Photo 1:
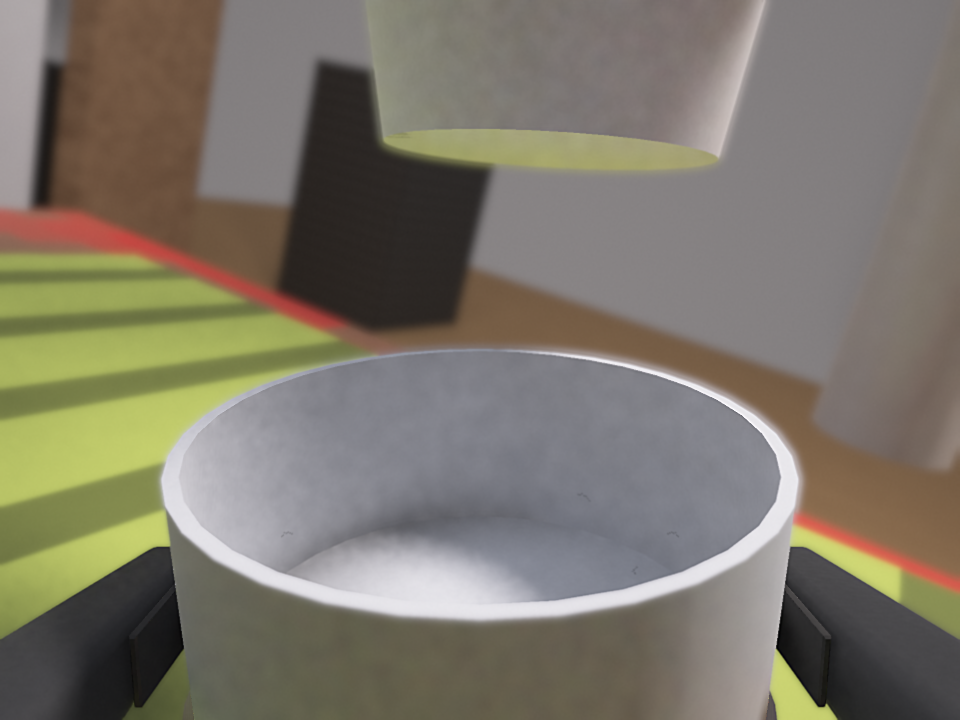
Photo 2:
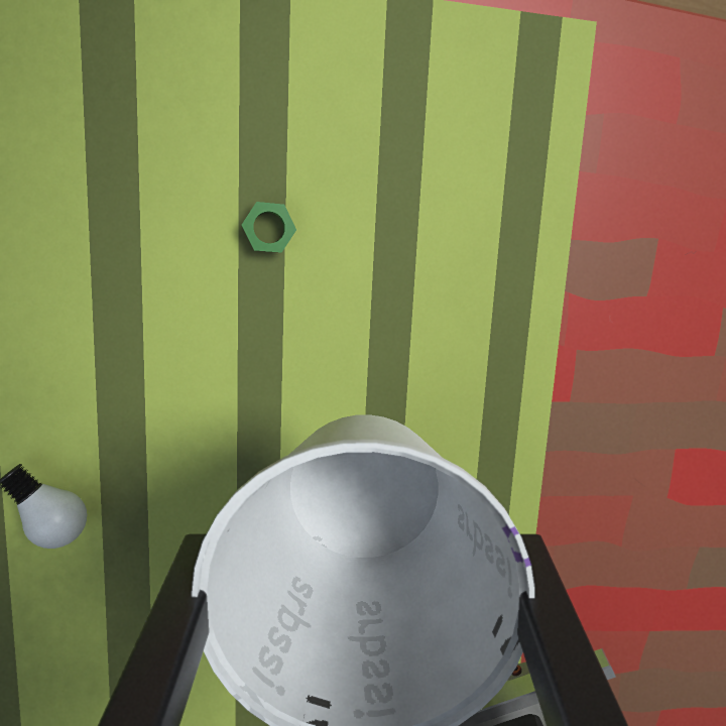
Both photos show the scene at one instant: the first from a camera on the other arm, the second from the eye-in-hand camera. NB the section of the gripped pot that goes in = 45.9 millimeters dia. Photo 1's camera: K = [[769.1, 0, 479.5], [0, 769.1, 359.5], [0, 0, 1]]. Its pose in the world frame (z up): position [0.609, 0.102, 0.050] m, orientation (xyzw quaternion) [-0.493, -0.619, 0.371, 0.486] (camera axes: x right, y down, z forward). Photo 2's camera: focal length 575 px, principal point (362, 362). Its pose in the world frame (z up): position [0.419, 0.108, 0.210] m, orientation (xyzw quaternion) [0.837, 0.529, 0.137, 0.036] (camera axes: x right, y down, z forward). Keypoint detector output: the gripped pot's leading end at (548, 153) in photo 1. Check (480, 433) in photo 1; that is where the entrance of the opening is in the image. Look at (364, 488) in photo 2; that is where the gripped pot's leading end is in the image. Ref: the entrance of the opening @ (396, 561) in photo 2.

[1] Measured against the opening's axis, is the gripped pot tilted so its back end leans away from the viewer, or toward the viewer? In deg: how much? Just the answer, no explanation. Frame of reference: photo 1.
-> away, 9 degrees
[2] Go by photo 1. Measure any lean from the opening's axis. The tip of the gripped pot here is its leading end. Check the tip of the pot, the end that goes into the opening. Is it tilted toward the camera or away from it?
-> Toward the camera
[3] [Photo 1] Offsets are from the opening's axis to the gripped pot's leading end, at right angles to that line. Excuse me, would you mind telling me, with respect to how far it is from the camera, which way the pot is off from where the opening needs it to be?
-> Too far from the camera
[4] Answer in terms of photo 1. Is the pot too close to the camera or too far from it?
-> Too far
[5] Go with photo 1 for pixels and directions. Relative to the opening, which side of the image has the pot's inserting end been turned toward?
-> Left
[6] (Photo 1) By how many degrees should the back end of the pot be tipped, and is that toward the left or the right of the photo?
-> 3°, toward the left.
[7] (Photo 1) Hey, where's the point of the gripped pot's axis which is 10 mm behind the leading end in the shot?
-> (553, 78)
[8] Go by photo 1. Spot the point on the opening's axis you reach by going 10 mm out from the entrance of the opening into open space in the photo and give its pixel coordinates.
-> (480, 328)
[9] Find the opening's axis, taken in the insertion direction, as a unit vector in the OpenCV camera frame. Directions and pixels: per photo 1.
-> [0.00, 0.95, 0.30]
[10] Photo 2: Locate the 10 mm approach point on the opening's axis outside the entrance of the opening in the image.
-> (397, 580)
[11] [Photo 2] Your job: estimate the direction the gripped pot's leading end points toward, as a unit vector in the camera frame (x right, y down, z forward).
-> [0.01, -0.20, 0.98]
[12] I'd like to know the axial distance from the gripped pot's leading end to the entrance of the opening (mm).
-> 22.6 mm
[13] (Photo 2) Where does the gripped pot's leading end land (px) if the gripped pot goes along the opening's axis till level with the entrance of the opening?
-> (364, 451)
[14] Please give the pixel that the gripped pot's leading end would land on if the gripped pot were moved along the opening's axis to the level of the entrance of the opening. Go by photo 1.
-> (544, 311)
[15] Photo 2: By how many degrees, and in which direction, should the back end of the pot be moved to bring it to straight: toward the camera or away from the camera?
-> 9°, away from the camera
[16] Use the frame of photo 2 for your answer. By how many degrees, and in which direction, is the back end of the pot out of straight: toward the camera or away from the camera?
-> 9°, toward the camera
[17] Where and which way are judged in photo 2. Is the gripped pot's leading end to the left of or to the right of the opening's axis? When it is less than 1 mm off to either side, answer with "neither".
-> left
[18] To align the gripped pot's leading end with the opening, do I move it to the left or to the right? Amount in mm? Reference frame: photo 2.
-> right, 9.3 mm
